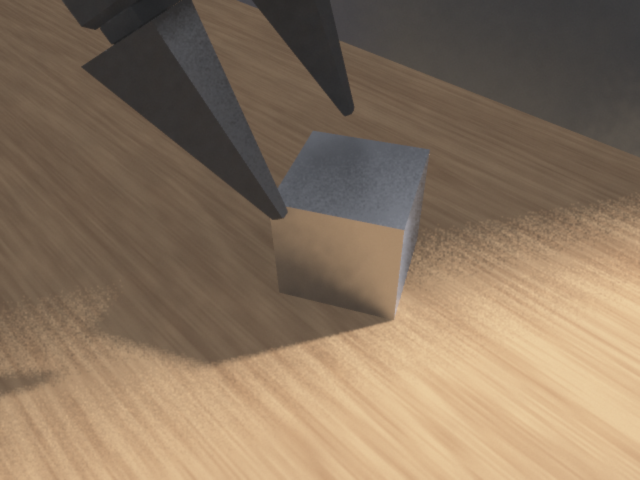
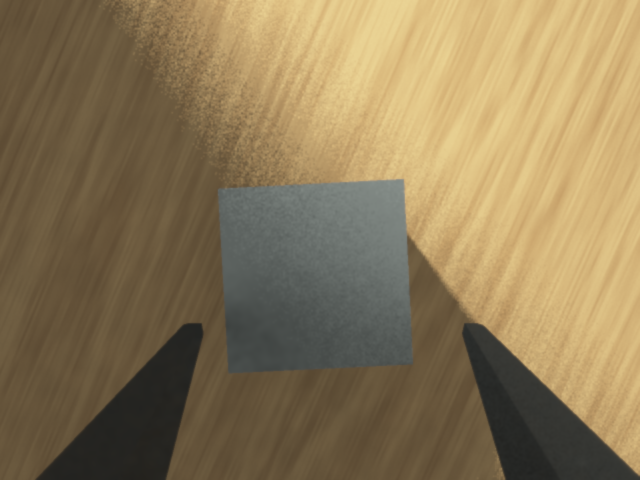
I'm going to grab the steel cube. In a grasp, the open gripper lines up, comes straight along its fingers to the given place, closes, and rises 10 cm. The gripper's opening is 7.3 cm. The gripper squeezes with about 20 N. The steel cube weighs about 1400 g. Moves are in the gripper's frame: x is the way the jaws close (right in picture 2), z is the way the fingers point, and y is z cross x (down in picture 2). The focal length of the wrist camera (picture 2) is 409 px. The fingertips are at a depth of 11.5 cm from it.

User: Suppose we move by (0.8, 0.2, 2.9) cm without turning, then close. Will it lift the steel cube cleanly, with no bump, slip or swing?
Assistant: No

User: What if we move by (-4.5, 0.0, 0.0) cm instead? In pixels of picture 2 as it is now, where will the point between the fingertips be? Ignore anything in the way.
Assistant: (172, 327)

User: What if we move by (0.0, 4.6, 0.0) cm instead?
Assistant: (331, 429)

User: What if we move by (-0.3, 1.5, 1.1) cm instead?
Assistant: (321, 338)

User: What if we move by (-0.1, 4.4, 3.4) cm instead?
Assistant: (327, 349)
